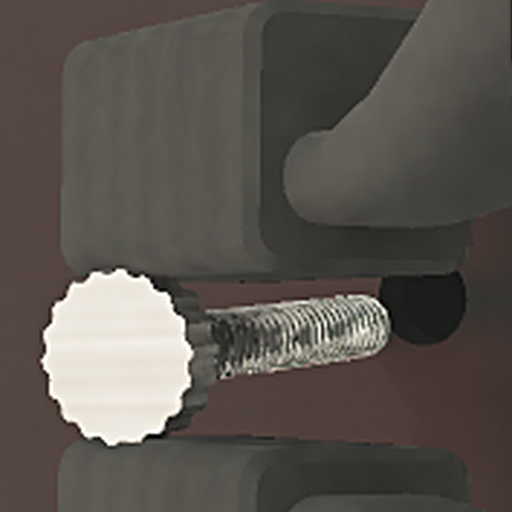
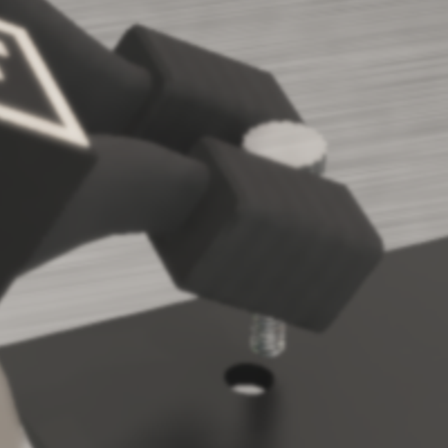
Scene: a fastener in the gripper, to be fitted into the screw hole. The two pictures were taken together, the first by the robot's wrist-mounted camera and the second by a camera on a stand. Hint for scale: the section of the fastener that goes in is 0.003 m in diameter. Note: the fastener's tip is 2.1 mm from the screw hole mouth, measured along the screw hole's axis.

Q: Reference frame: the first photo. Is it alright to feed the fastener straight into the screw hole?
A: No. Shift the fastener 1 mm toward the top of the picture and 2 mm toward the viewer. Then slide it straight in.
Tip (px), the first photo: [363, 325]
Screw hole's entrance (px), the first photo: [422, 297]
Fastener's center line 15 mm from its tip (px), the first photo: [202, 346]
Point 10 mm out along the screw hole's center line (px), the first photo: [320, 315]
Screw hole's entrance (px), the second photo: [249, 377]
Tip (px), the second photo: [267, 347]
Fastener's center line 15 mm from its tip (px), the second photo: [279, 210]
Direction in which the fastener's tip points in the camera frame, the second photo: [0.00, 0.81, 0.59]
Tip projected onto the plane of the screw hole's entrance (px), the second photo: [265, 366]
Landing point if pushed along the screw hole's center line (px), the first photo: [384, 321]
